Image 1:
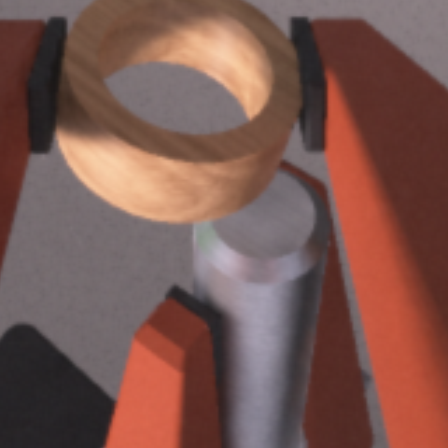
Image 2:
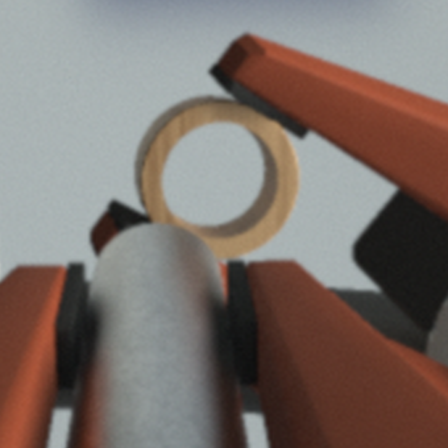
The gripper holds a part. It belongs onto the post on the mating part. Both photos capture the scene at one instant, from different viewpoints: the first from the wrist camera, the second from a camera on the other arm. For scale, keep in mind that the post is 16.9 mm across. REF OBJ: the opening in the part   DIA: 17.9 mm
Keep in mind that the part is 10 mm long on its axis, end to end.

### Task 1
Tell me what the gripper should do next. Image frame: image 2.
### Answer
Tilt the part's rear end 8° to the right and 7° nearer to the camera, pivoting on its leading end. Move the part 10.3 mm to the left and 5.6 mm further from the camera. Then guide it straight on.
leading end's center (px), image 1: (170, 124)
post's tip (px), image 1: (262, 212)
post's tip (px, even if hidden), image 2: (157, 277)
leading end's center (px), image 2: (220, 181)
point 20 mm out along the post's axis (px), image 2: (157, 225)
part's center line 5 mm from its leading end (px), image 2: (214, 175)
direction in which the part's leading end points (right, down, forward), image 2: [0.12, 0.14, -0.98]
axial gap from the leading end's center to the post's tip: 21.6 mm
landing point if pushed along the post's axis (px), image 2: (231, 231)
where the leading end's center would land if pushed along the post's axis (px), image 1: (172, 241)
